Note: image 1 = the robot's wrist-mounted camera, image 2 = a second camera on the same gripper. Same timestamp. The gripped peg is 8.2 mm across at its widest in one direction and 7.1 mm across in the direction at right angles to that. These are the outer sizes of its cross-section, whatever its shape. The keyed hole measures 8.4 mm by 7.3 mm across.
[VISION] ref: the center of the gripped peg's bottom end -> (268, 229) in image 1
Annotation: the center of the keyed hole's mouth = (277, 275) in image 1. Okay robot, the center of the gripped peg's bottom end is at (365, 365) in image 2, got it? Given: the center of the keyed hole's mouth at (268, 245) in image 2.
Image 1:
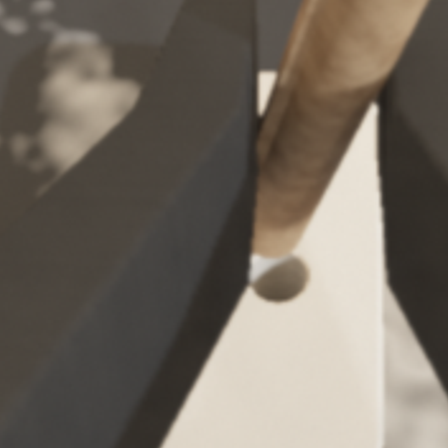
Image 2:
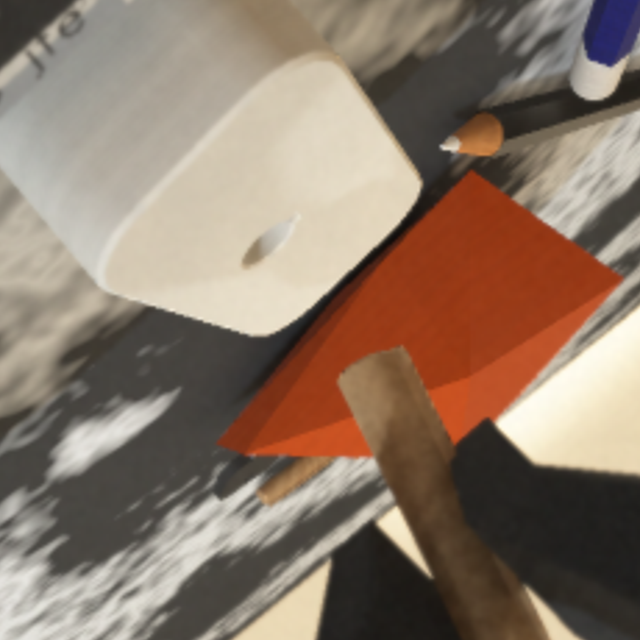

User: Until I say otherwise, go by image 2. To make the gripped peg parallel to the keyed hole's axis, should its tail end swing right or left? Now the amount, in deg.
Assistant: right, 13.9 degrees
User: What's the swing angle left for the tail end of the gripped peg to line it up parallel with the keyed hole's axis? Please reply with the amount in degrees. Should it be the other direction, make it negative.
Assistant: -13.9
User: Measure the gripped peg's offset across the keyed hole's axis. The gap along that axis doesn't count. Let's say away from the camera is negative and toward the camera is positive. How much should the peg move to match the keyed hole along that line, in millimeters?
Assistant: -5 mm
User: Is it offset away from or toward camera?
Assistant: Toward
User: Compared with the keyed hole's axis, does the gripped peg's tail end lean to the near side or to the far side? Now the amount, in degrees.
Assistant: near side, 5.8 degrees
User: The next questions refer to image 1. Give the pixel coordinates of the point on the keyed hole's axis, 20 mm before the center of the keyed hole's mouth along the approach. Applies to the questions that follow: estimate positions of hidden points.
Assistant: (272, 182)
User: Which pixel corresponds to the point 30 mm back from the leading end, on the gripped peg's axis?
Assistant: (336, 79)
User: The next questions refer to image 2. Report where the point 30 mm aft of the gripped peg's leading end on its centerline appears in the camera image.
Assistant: (487, 615)
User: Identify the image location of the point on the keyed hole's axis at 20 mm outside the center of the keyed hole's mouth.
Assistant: (379, 375)
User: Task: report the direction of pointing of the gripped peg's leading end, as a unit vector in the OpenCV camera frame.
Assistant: [-0.42, -0.89, 0.16]
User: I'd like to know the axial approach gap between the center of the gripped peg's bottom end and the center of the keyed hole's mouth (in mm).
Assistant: 19 mm
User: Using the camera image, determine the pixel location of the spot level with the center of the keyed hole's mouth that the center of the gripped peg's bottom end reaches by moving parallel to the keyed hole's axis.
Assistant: (254, 235)
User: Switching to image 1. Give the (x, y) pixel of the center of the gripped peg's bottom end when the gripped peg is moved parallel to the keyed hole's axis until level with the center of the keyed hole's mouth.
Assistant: (274, 314)
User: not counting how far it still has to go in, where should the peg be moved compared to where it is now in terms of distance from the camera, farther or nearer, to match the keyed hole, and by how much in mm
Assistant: farther, 5 mm
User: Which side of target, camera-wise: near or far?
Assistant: Near.
